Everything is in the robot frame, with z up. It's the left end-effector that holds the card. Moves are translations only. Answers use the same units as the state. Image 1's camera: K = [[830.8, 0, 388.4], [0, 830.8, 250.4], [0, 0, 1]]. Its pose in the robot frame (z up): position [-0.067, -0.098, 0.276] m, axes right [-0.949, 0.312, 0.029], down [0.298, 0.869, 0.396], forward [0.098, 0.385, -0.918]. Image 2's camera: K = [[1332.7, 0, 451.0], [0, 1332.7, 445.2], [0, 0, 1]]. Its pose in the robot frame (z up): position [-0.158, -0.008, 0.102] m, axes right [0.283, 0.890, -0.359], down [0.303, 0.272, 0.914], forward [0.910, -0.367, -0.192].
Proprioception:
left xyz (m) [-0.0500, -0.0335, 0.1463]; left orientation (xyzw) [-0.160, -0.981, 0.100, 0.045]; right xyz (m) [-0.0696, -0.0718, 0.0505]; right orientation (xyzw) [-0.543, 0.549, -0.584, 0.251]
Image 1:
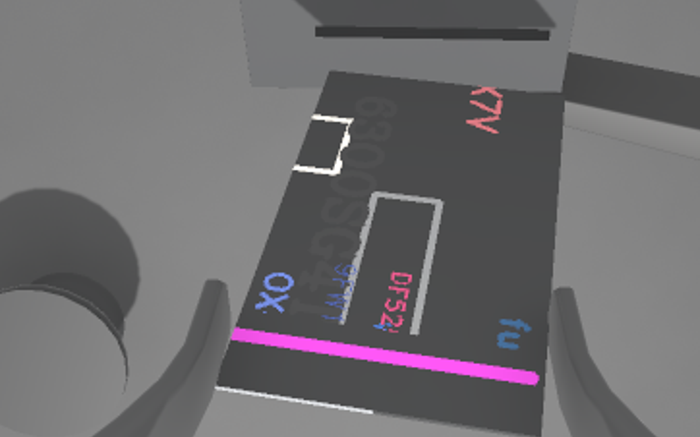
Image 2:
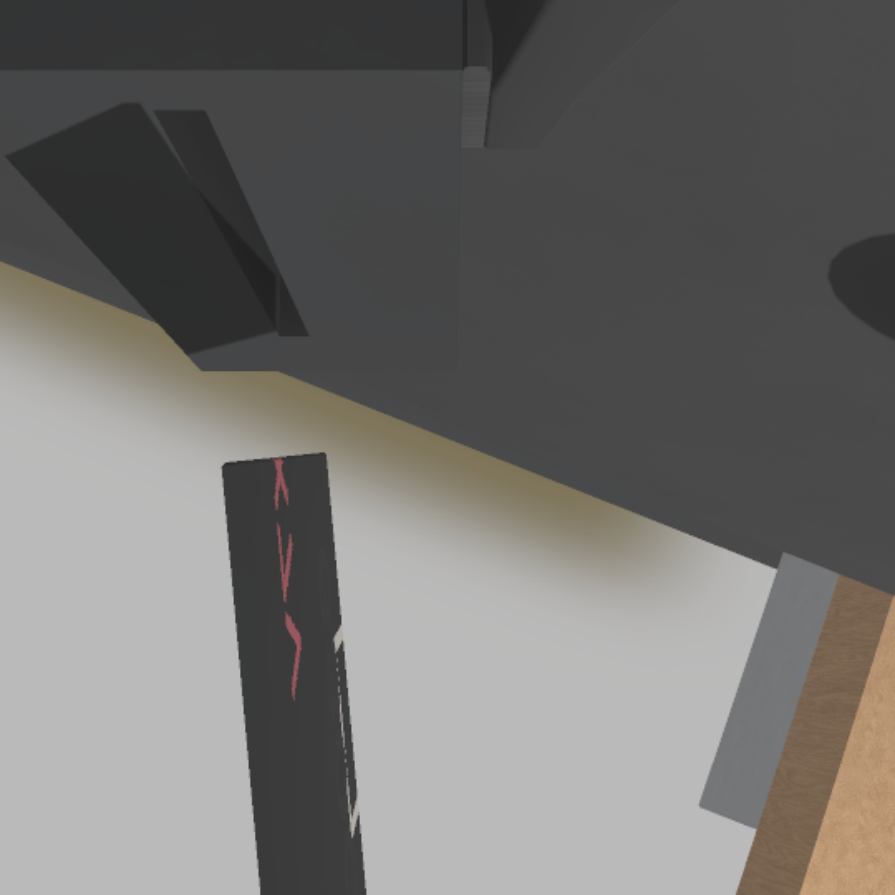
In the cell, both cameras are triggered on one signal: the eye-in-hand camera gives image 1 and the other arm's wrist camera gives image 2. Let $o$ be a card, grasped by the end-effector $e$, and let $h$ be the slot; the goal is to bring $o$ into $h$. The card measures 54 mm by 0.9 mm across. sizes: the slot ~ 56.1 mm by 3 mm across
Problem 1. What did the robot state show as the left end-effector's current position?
[-0.0500, -0.0335, 0.1463]
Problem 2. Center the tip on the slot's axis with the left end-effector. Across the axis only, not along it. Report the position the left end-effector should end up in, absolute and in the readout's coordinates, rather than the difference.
[-0.0481, -0.0375, 0.1474]
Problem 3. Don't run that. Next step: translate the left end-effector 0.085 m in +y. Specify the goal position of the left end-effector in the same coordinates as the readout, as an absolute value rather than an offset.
[-0.0500, 0.0515, 0.1463]
